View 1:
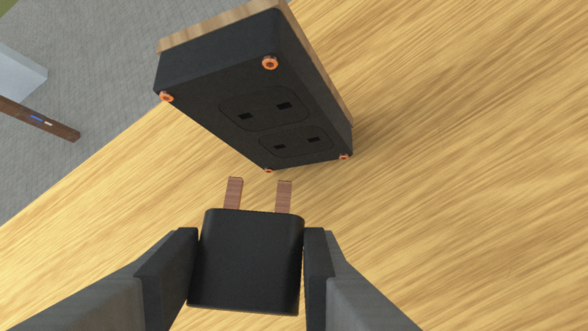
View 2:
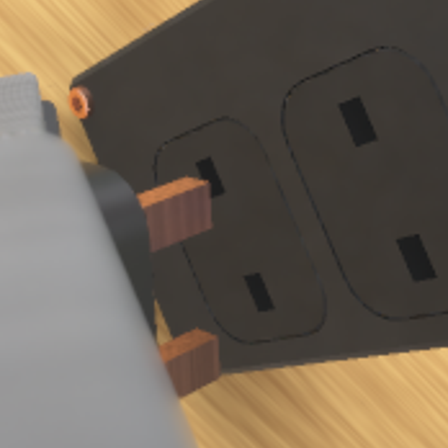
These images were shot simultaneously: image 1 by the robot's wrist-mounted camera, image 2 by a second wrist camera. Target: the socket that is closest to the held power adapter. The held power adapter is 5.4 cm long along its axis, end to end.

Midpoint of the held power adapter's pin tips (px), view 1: (260, 180)
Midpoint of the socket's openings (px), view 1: (264, 111)
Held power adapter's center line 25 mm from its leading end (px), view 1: (253, 235)
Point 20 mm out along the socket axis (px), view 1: (262, 147)
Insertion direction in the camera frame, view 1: [0.01, -0.92, 0.40]
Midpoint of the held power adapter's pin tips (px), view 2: (206, 278)
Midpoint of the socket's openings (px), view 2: (386, 190)
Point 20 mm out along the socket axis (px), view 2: (292, 236)
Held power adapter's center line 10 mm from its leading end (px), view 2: (152, 302)
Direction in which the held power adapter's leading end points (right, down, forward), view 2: [0.80, -0.27, 0.53]
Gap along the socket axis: 36.4 mm
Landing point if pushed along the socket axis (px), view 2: (387, 190)
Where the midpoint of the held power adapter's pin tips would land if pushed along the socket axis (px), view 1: (264, 111)
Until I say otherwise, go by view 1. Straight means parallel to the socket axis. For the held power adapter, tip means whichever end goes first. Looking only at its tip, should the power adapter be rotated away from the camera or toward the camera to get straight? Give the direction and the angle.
Toward the camera, 2°
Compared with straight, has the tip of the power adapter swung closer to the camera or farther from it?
farther
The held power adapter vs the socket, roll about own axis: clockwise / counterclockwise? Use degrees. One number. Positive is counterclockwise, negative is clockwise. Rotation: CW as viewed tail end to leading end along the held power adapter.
-25
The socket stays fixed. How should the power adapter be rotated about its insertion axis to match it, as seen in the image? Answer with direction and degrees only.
counterclockwise 25 degrees
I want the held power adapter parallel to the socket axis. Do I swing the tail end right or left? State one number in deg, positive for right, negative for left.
4
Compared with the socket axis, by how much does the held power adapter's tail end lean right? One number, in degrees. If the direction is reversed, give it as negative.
-4
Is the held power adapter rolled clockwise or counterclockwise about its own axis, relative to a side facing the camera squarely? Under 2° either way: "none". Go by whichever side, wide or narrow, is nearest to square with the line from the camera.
Counterclockwise
